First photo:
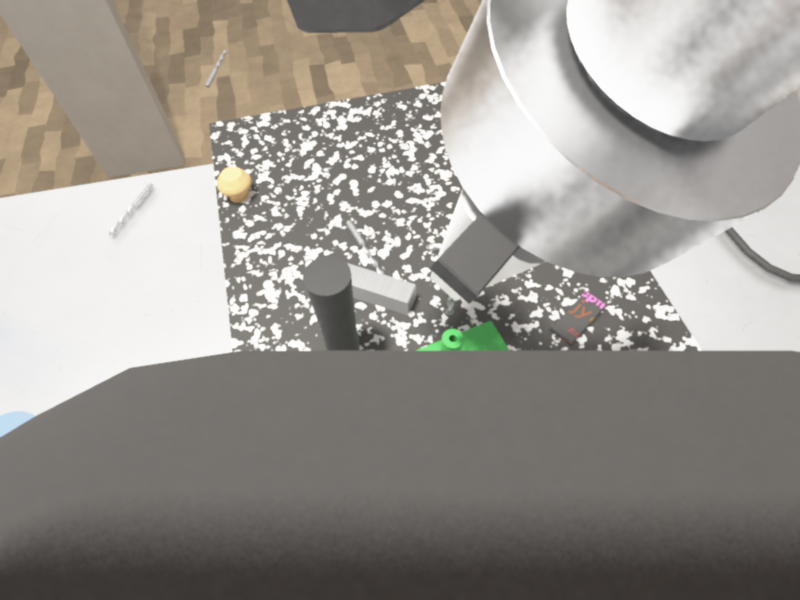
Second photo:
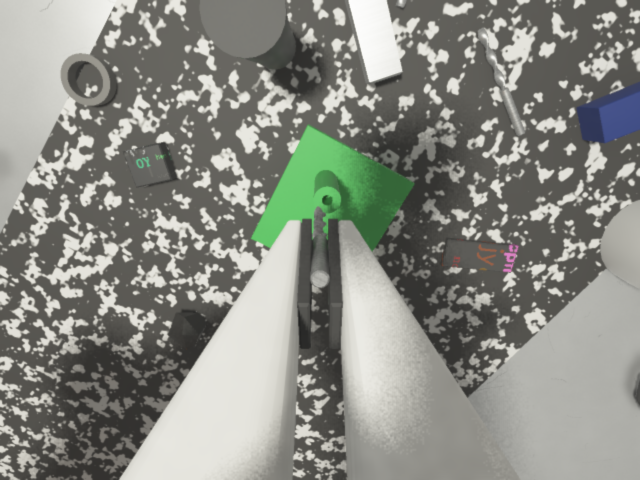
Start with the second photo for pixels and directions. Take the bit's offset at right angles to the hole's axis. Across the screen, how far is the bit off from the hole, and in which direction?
2.8 mm to the left
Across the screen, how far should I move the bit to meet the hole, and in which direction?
2.8 mm to the right
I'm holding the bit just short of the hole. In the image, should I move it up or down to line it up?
down
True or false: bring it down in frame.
True
